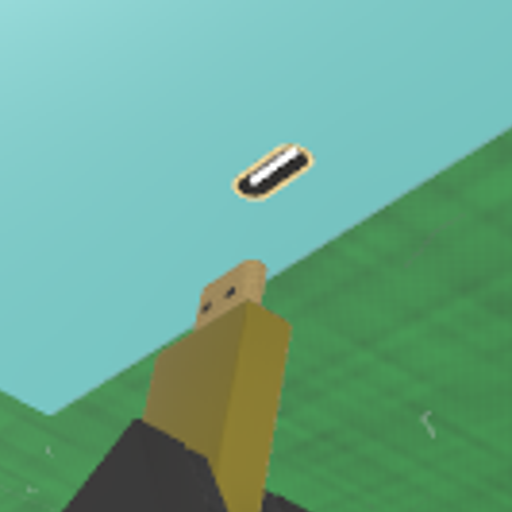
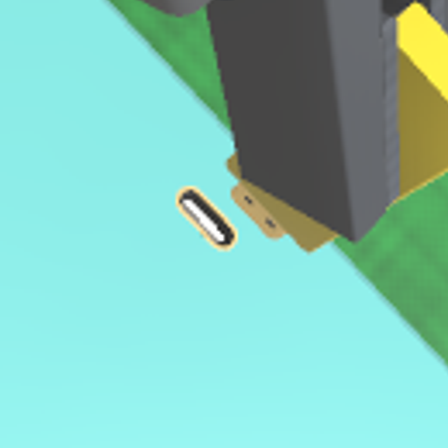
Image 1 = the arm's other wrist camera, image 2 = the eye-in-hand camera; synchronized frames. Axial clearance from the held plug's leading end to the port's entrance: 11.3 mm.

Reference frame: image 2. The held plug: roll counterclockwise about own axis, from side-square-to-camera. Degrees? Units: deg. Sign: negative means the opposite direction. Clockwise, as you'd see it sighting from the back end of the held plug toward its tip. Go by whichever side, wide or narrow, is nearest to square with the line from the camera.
8
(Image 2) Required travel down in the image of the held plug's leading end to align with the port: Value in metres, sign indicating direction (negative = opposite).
-0.002
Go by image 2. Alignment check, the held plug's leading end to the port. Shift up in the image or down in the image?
Up
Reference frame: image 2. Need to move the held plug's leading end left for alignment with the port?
Yes
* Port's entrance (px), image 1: (272, 172)
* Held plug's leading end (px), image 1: (234, 278)
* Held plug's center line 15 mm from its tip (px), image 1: (208, 410)
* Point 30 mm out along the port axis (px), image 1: (222, 433)
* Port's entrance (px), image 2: (206, 218)
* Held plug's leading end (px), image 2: (256, 212)
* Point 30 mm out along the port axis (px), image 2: (299, 147)
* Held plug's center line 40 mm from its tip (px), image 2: (408, 103)
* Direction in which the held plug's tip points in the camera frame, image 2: [-0.47, 0.27, 0.84]
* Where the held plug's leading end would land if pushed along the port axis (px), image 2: (224, 235)
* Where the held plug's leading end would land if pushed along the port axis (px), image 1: (252, 187)
